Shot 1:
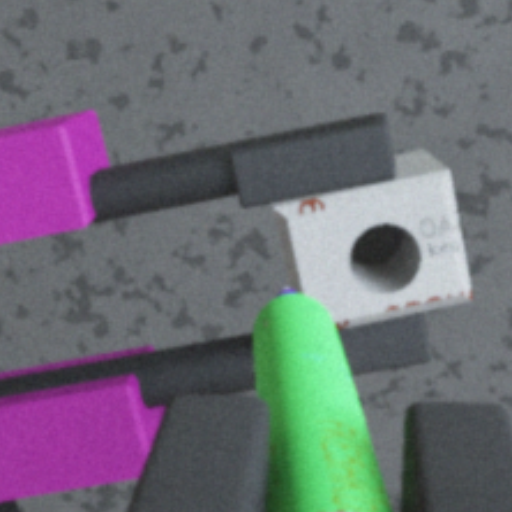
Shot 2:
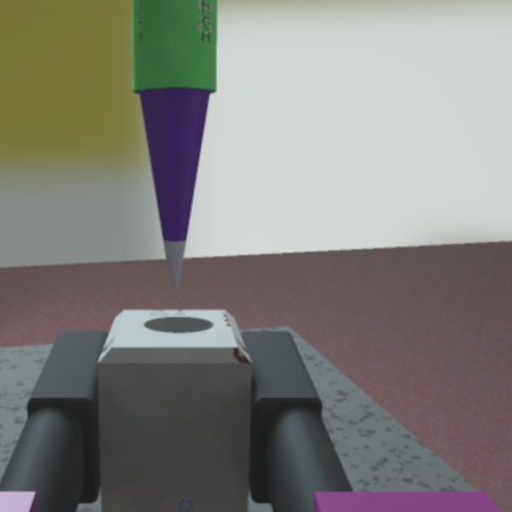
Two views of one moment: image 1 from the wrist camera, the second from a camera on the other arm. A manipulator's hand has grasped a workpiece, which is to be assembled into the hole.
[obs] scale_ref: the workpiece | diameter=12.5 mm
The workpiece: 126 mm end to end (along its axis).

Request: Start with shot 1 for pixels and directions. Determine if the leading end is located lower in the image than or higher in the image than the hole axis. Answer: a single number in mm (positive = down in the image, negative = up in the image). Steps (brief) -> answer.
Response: Leading end at (285, 290), hole at (385, 259)
Gap along the axis ≈ 10.9 mm
Pushed straight in, it lands at (283, 276)
Its miss has a component of 16.8 px down in the image
Scale that way ≈ 5.28 px/mm
Offset = 16.8 / 5.28 = 3.2 mm
Answer: +3.2
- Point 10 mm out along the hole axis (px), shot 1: (392, 270)
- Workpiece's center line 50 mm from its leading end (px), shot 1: (300, 371)
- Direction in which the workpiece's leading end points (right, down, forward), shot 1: [-0.05, -0.25, 0.97]
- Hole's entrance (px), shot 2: (178, 324)
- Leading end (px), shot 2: (174, 286)
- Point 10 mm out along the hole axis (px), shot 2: (178, 272)
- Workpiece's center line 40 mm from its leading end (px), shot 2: (174, 19)
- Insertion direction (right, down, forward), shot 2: [0.00, 0.98, 0.20]
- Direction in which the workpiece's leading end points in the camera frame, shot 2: [0.00, 0.98, 0.20]
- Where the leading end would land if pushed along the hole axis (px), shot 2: (174, 352)
